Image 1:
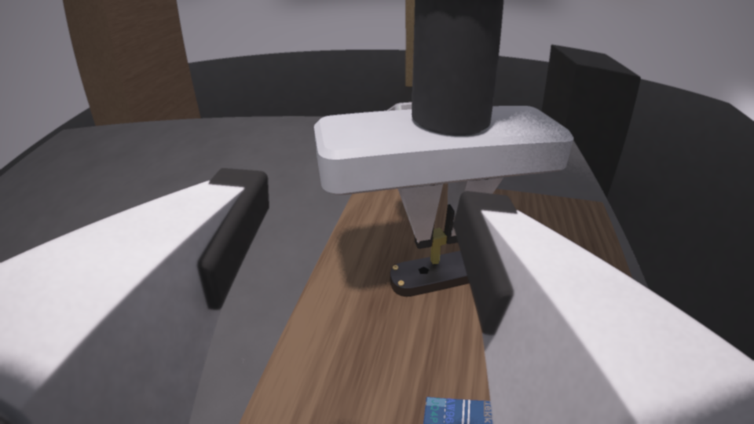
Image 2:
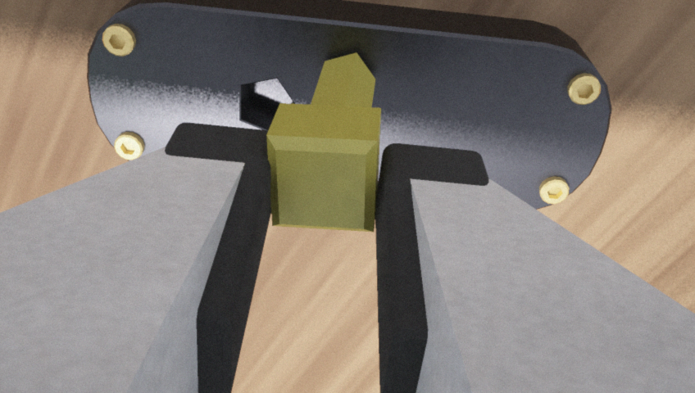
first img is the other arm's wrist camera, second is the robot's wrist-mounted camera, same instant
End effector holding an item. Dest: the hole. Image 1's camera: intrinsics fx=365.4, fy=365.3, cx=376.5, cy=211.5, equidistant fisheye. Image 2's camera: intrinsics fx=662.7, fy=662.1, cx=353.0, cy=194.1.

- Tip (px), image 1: x=435, y=261
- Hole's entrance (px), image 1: x=423, y=270
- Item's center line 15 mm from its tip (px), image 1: x=436, y=246
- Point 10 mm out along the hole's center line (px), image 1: x=424, y=260
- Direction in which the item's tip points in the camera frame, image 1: [0.06, 0.79, 0.61]
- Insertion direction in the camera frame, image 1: [0.03, 0.80, 0.60]
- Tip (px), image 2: x=347, y=77
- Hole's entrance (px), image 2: x=266, y=105
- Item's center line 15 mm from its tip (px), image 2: x=335, y=127
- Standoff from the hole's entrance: 1.3 mm
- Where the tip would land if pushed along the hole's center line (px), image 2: x=348, y=74
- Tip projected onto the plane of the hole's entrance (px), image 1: x=435, y=262
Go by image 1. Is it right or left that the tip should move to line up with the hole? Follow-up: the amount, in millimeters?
8.0 mm left
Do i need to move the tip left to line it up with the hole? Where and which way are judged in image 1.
Yes
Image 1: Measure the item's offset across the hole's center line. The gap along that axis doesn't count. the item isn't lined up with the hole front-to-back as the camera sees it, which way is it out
back, away from the camera
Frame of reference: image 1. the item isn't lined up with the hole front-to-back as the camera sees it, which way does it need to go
forward, toward the camera
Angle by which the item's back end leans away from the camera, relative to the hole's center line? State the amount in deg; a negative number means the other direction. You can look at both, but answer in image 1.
-1
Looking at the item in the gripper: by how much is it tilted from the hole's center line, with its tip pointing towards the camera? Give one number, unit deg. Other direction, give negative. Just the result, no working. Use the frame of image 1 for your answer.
-1
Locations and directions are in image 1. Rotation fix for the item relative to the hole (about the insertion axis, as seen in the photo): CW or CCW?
CW
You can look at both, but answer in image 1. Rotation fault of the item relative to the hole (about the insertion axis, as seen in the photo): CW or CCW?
CCW
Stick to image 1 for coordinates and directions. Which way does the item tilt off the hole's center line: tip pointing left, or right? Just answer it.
Right
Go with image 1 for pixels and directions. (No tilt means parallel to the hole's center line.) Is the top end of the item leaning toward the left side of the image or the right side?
Left side
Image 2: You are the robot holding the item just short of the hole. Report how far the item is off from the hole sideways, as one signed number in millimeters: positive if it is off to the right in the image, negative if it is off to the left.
+9.8 mm
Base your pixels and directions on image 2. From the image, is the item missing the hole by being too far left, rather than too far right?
No
